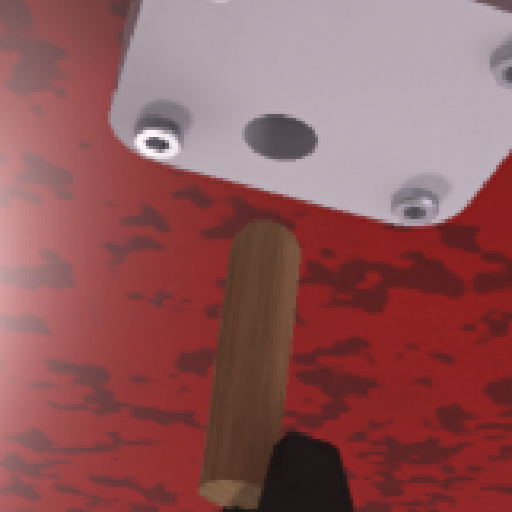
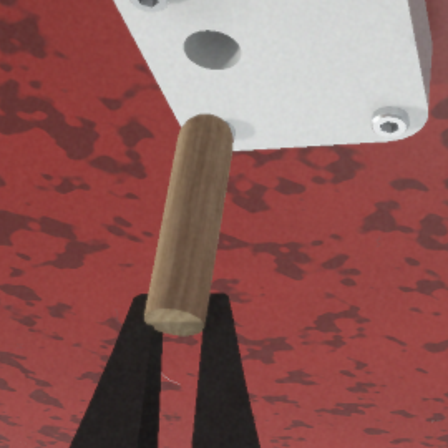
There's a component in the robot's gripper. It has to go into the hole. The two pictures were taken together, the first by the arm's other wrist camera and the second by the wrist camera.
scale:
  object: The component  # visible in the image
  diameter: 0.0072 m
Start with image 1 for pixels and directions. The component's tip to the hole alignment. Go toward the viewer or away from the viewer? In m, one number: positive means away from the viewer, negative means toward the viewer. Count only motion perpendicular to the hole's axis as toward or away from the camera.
0.0017
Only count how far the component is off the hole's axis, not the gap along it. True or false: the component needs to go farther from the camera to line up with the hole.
True
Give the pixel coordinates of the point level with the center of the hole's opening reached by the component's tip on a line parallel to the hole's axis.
[279, 128]
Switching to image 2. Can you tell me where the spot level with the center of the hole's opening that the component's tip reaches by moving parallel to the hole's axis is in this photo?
[222, 46]
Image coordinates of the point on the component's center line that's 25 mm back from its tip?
[179, 290]
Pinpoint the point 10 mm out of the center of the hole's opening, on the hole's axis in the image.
[201, 110]
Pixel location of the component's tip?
[209, 119]
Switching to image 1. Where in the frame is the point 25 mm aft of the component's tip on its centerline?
[241, 452]
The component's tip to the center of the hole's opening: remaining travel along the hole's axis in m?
0.0120 m
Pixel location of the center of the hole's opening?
[280, 138]
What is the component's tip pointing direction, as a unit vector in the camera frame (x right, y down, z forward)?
[0.08, -0.93, 0.35]
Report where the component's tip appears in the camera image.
[268, 226]
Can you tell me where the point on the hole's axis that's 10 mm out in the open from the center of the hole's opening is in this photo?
[270, 219]
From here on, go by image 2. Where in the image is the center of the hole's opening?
[212, 50]
